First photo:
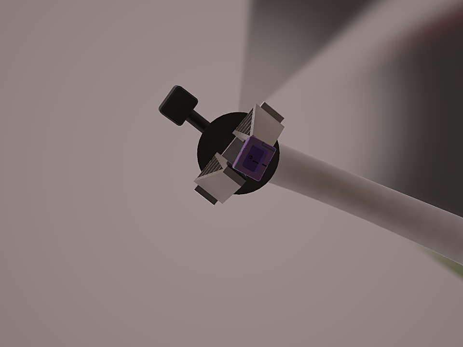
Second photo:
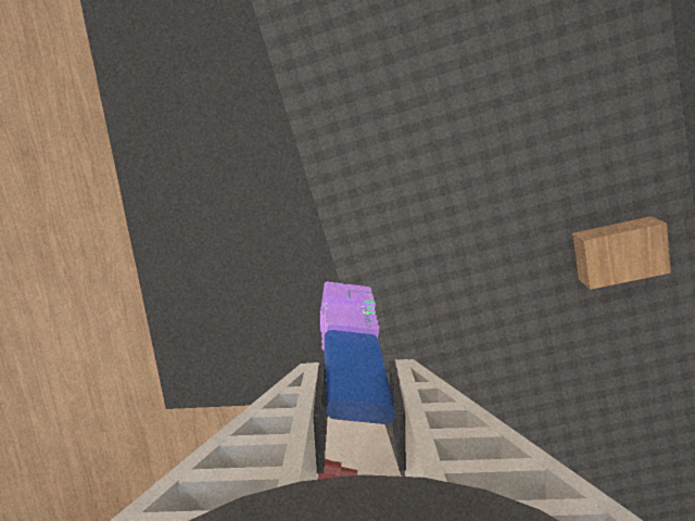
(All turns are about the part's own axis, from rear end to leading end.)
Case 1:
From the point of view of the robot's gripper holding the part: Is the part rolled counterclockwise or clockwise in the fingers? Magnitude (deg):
Clockwise, 11°
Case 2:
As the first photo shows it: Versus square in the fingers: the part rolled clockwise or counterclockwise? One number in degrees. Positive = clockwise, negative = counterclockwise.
-11
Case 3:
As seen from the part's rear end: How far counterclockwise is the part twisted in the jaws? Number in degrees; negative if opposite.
-11
